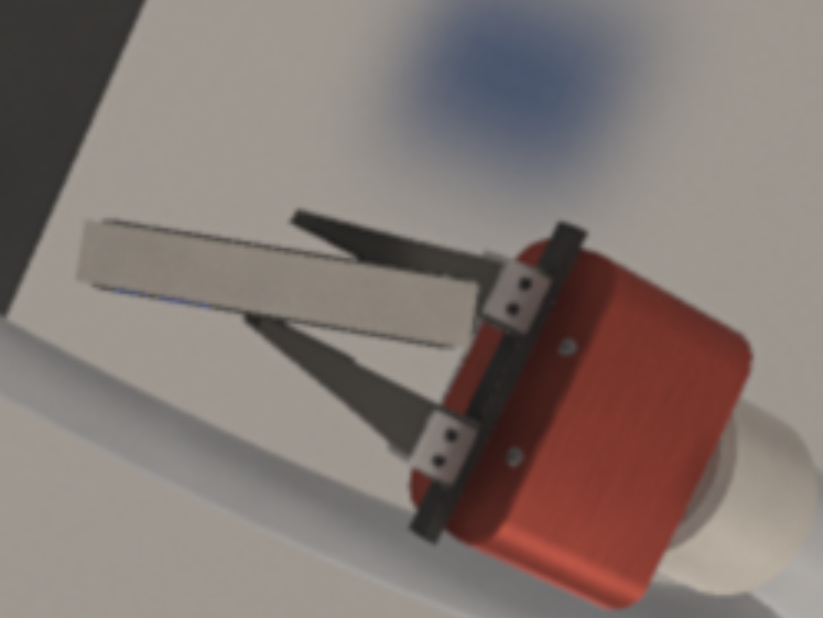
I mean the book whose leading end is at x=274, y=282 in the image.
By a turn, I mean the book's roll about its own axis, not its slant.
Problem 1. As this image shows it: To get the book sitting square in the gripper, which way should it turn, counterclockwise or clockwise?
Clockwise
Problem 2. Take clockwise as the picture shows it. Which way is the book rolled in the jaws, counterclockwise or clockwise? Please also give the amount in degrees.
Counterclockwise, 17.4°
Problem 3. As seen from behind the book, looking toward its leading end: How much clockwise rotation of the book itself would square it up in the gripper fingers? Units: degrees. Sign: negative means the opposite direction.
-17.4
